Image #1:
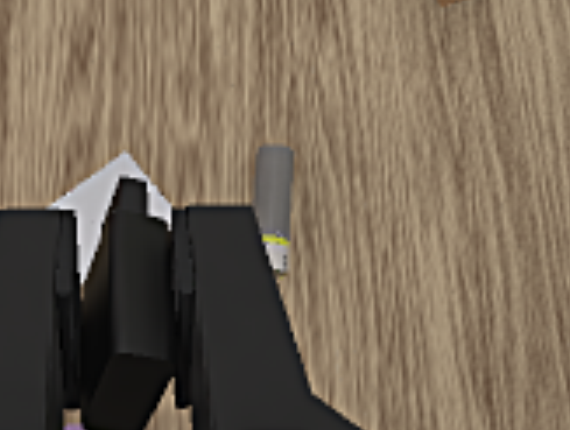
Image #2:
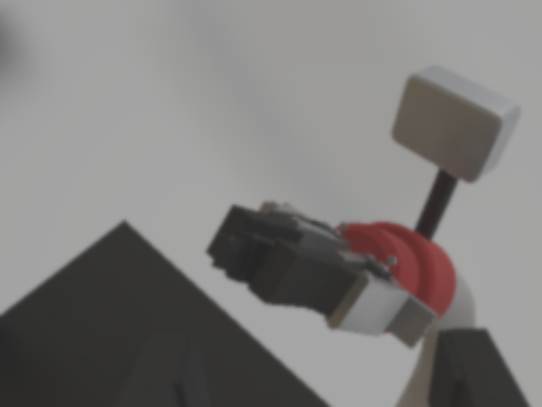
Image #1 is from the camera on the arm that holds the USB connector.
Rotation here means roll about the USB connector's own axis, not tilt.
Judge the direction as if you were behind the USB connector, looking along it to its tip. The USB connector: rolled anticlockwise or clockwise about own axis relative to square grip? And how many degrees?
Clockwise, 17°

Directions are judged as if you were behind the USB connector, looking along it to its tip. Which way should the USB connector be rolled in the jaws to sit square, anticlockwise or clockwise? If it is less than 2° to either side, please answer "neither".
Anticlockwise

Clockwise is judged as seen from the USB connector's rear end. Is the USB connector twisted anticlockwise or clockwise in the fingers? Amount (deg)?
Clockwise, 17°
